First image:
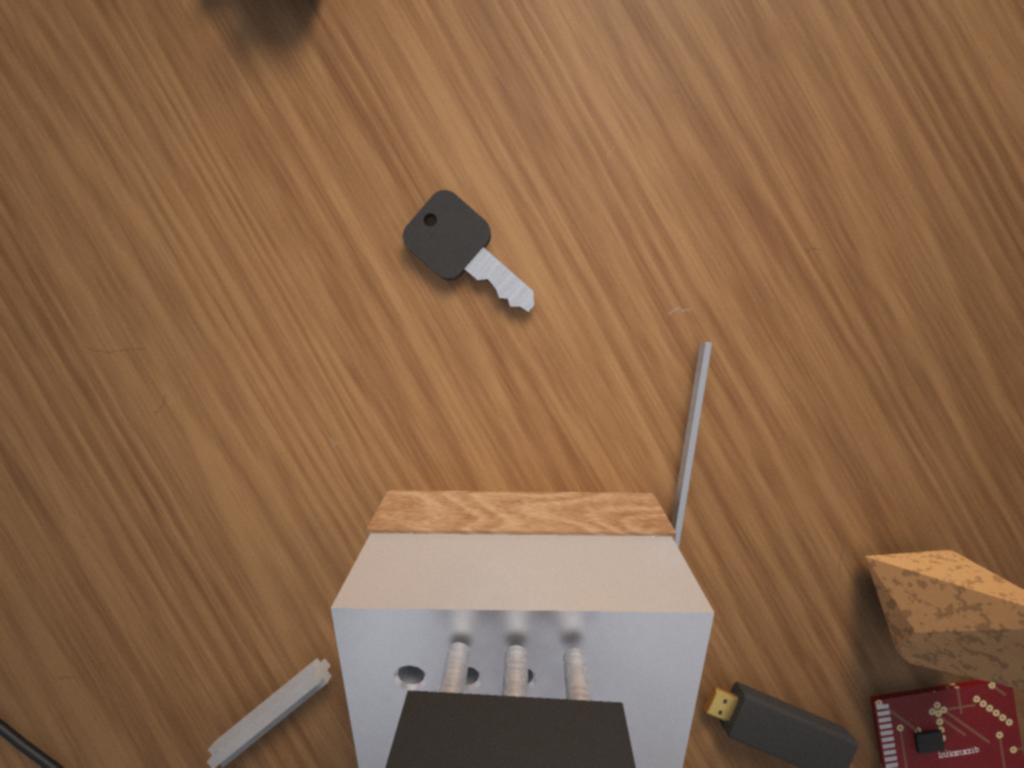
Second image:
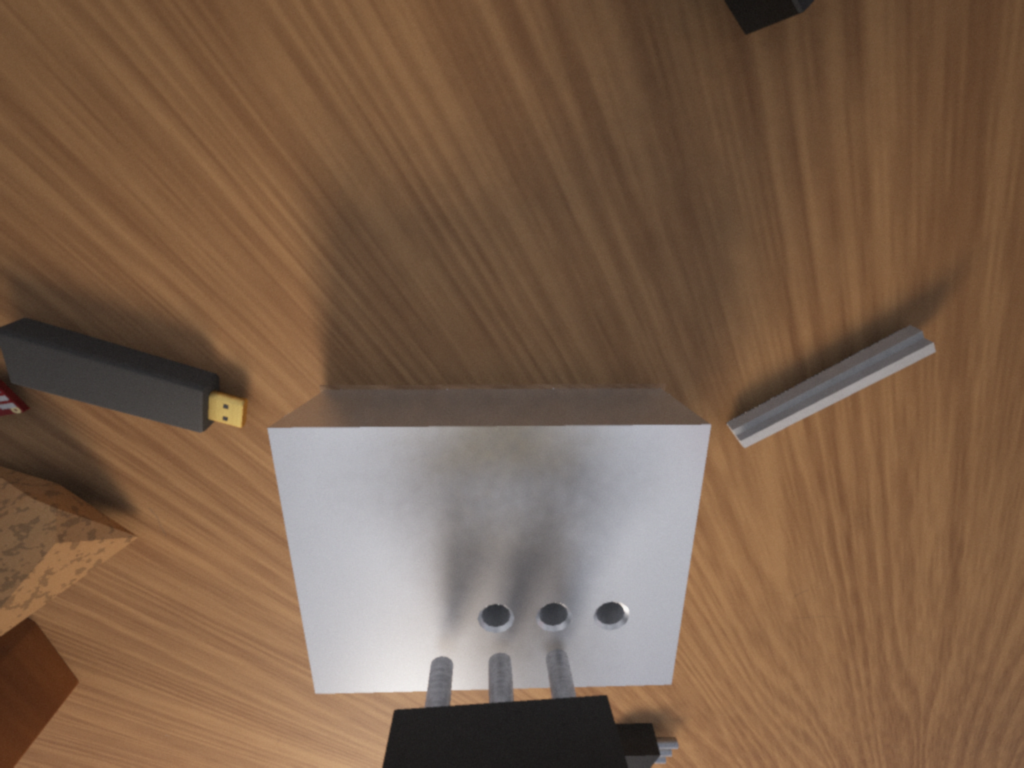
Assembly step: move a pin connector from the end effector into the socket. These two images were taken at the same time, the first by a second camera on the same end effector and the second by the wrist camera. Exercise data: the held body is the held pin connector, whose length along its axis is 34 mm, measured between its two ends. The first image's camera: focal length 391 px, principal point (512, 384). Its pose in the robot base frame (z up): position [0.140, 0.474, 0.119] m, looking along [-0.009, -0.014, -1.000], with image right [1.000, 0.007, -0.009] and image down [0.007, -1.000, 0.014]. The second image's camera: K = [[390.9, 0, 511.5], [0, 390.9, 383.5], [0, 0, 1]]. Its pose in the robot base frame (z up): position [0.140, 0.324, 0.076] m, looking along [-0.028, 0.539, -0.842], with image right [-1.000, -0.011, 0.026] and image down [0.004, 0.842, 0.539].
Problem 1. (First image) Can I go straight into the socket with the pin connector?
No. Swing the pin connector's rear end 2° right, pivoting on its leading end. Move the pin connector 11 mm left and 10 mm away from the camera. Then guide it straight in.
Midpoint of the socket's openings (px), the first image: (464, 678)
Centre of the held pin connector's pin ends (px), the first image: (516, 653)
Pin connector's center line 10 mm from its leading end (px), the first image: (514, 706)
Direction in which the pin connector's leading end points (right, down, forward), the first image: [0.05, -0.30, 0.95]
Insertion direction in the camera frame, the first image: [0.01, -0.30, 0.95]
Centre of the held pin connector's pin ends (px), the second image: (499, 661)
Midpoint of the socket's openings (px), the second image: (553, 617)
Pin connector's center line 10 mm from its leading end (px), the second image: (501, 713)
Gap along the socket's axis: 2 mm
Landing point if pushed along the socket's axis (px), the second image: (499, 654)
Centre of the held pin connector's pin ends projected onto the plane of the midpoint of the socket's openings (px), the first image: (516, 646)
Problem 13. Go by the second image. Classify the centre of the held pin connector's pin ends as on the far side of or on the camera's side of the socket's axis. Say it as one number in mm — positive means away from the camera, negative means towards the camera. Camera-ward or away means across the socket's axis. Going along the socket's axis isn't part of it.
9
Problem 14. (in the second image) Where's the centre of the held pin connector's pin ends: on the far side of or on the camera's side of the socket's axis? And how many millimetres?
9 mm to the far side
